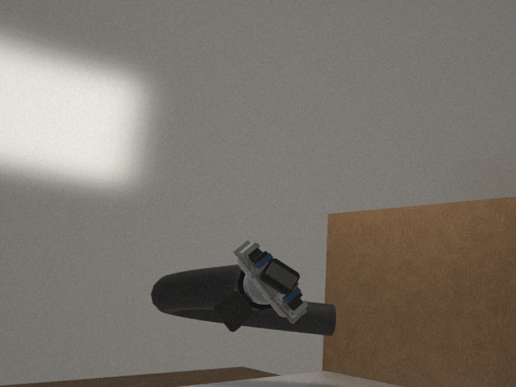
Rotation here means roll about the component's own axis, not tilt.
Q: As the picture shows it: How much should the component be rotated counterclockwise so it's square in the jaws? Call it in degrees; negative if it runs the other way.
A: -18
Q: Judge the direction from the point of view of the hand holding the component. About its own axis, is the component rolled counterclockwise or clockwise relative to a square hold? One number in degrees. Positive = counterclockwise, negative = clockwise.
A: -18
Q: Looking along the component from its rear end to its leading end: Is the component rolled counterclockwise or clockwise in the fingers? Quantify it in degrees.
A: clockwise, 18°
